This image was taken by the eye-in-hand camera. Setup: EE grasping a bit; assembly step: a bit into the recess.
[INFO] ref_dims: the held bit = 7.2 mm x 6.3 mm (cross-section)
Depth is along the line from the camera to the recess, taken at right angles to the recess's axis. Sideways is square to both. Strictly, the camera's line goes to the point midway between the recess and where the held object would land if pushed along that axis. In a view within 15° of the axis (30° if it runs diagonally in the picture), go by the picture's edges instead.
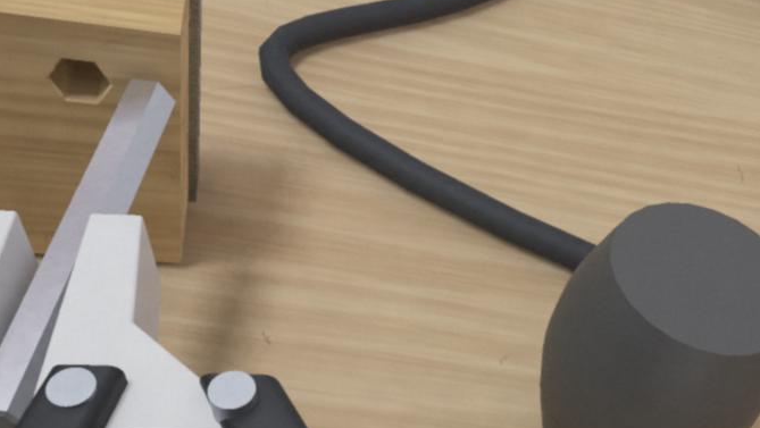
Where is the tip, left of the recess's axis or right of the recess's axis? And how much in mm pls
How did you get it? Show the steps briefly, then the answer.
Tip at (150, 96), recess at (79, 81)
Gap along the axis ≈ 2.1 mm
Pushed straight in, it lands at (151, 86)
Its miss has a component of 71.8 px right
Scale that way ≈ 7.94 px/mm
Offset = 71.8 / 7.94 = 9.0 mm
Answer: right, 9.0 mm

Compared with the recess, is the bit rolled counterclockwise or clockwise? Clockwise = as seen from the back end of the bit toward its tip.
counterclockwise
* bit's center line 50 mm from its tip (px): (12, 393)
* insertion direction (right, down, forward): [-0.13, -0.78, 0.61]
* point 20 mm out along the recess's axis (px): (57, 184)
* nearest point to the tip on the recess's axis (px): (77, 91)
